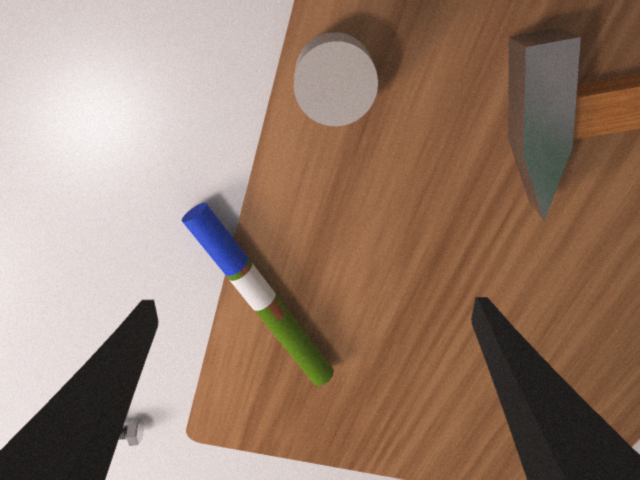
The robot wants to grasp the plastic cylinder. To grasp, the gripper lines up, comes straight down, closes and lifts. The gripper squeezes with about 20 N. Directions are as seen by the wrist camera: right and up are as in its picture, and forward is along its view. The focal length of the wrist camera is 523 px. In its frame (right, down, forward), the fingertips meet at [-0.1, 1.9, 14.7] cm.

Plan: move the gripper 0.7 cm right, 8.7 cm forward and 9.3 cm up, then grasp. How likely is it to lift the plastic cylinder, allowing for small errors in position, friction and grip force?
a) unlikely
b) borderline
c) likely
c
